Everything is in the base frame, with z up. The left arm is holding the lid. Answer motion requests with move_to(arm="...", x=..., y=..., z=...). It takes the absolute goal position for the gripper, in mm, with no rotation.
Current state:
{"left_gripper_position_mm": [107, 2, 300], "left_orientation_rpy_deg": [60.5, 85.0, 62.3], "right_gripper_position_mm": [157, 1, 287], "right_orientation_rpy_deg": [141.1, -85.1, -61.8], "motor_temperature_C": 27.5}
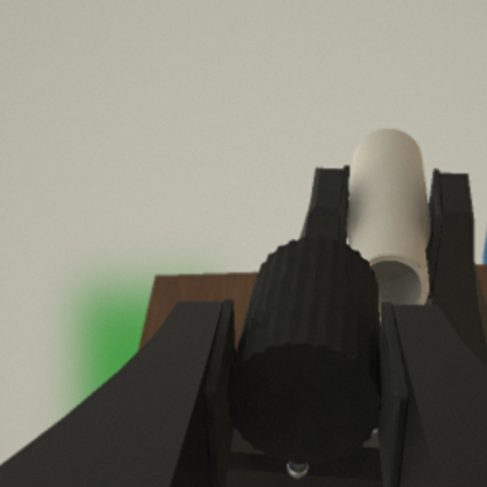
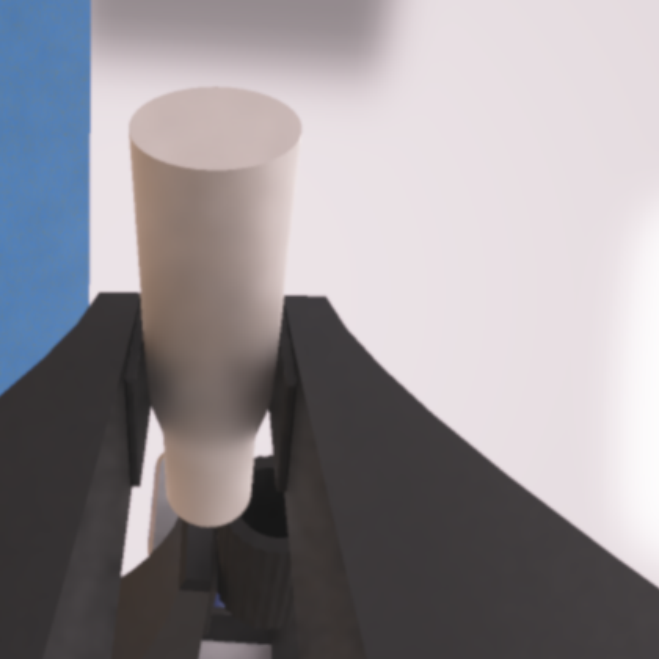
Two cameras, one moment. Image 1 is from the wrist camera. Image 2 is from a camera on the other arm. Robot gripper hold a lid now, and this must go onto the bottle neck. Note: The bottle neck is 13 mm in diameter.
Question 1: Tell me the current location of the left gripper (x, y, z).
[107, 2, 300]

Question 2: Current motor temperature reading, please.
27.5 C

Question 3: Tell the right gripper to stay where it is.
move_to(arm="right", x=157, y=1, z=287)
